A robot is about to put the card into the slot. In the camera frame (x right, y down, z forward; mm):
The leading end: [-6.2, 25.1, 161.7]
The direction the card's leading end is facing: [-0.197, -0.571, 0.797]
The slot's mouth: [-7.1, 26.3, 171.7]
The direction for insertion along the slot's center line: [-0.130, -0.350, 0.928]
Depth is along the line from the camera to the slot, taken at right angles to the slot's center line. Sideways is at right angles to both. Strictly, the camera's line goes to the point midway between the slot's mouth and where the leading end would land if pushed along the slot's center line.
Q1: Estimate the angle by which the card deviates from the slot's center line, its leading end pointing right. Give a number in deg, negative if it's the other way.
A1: -2.0
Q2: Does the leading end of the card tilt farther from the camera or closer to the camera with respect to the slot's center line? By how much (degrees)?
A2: 15.1 degrees closer
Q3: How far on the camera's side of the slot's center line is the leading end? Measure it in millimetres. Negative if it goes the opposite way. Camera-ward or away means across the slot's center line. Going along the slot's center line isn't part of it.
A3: +5
